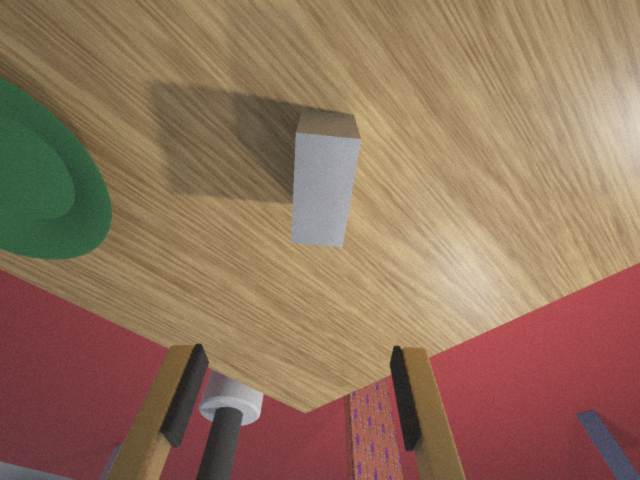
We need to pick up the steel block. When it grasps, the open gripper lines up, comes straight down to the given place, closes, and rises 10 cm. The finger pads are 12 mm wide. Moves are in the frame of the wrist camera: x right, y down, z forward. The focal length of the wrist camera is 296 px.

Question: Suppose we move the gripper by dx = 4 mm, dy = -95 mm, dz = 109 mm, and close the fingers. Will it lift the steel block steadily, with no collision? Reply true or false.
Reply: true

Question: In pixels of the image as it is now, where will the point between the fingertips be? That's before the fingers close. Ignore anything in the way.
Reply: (315, 165)

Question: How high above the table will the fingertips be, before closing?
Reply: 14 mm

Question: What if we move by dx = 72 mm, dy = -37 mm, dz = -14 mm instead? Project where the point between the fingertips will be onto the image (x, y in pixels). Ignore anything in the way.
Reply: (524, 251)

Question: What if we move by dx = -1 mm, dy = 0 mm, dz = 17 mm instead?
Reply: (299, 338)
